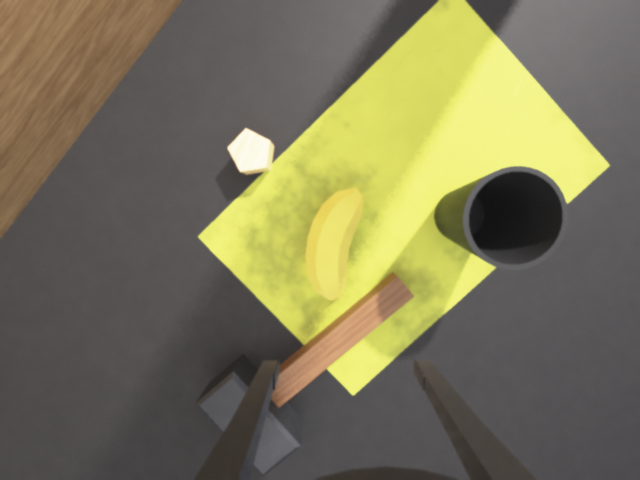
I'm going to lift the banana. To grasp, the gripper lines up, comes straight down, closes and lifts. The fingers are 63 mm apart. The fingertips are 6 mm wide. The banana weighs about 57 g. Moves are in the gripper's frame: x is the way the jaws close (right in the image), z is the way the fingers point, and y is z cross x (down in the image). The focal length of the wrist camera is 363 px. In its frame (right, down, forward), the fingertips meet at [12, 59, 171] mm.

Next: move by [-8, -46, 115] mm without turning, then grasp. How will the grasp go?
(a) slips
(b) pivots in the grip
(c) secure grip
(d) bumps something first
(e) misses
e
